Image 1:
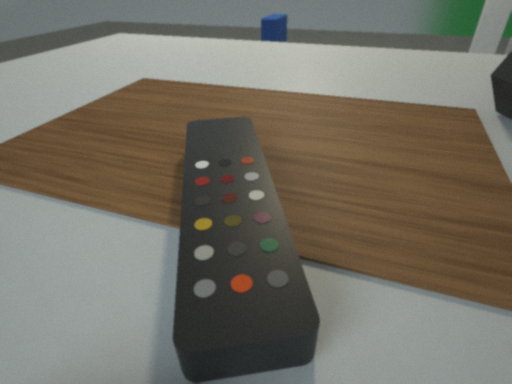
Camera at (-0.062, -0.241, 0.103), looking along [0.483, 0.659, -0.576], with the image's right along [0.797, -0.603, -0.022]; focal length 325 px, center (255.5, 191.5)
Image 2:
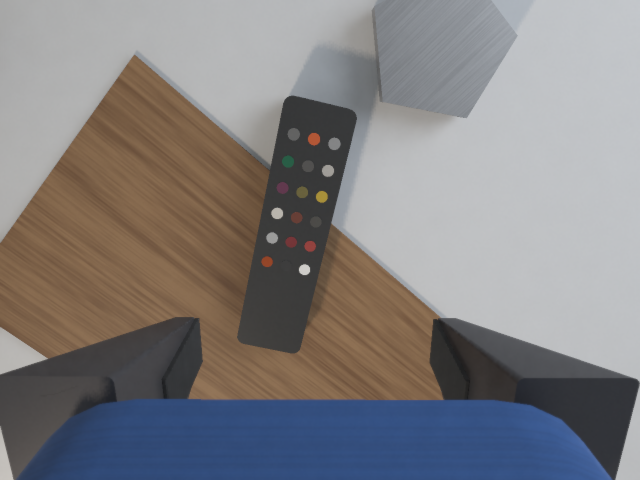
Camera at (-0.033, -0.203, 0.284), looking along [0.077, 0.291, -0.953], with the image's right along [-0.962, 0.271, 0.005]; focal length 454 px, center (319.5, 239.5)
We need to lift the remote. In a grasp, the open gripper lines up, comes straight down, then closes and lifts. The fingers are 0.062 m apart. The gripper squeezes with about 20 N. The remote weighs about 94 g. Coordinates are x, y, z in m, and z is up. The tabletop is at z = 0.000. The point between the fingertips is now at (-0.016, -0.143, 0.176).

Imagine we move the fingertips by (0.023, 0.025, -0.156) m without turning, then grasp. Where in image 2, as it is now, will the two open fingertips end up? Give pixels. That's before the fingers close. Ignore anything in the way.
(241, 254) and (341, 254)

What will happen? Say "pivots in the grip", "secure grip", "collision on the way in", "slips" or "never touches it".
never touches it

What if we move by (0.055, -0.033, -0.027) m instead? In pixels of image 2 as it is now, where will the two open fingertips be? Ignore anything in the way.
(21, 249) and (219, 250)
